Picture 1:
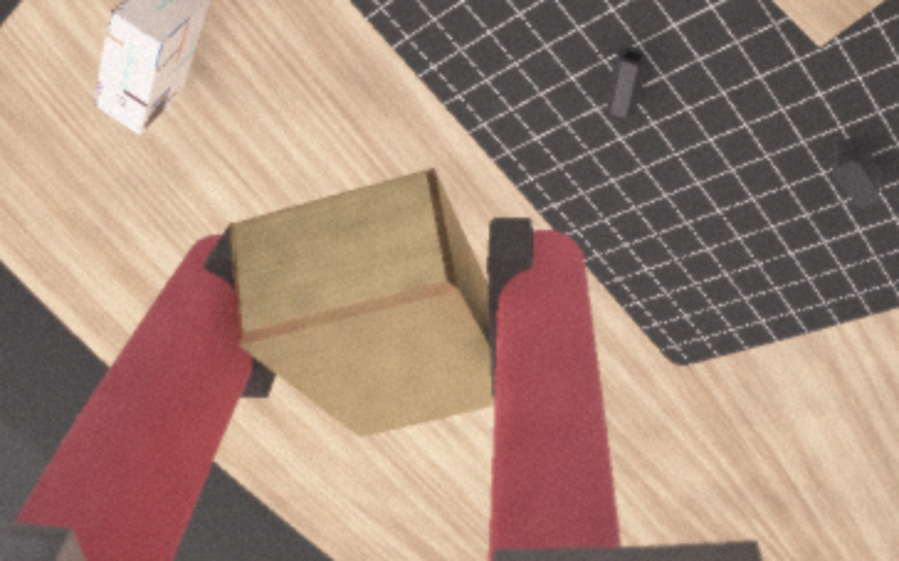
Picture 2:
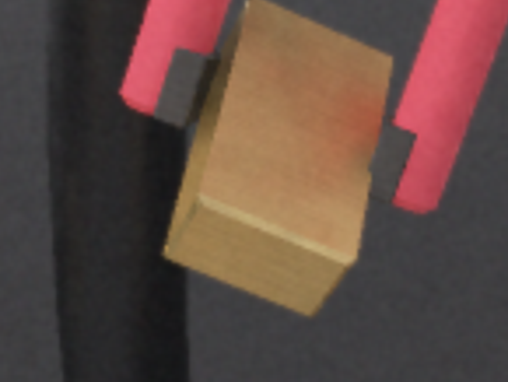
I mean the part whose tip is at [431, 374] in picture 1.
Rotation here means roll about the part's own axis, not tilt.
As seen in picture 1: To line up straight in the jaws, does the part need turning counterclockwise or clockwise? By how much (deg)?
12° clockwise

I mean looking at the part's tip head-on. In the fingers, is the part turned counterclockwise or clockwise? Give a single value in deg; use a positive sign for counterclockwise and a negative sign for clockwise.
-12

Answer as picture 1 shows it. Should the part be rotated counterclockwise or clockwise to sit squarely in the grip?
Clockwise
